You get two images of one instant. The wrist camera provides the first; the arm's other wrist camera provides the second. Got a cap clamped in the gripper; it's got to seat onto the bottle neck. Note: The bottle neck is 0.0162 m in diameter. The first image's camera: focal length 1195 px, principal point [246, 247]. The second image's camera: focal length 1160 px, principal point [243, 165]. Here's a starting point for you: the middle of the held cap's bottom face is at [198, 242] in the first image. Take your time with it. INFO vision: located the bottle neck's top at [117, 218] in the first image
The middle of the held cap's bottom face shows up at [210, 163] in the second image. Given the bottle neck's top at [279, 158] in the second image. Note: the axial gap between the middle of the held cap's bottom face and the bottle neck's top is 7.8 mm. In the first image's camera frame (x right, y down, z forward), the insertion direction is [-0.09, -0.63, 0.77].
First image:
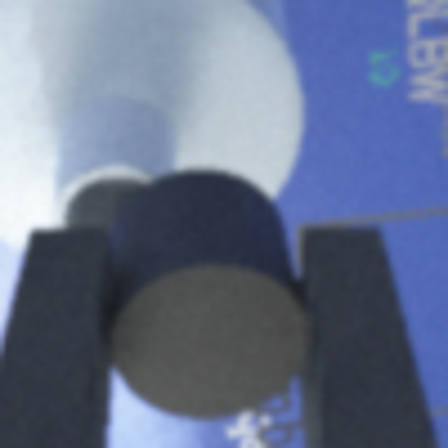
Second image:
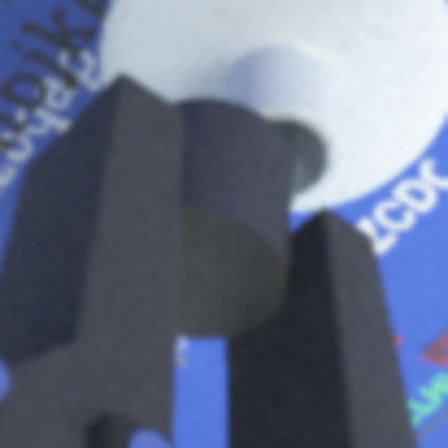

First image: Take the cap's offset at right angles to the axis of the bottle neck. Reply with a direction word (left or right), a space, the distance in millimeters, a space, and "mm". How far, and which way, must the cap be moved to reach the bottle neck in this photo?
left 10 mm
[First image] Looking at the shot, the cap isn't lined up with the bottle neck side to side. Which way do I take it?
Left
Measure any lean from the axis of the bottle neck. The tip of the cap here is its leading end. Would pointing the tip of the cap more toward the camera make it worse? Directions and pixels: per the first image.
No
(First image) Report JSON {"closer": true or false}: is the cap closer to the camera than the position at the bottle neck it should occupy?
{"closer": true}
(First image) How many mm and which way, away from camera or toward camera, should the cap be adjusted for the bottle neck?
2 mm away from the camera.
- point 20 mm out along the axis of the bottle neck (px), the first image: [117, 327]
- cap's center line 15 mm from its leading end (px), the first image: [207, 318]
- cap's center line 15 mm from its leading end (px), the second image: [196, 246]
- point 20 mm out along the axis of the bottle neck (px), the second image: [280, 258]
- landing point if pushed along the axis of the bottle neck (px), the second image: [212, 127]
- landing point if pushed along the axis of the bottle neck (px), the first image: [195, 203]
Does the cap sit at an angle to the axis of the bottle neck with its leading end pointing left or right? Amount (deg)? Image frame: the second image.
right, 4°
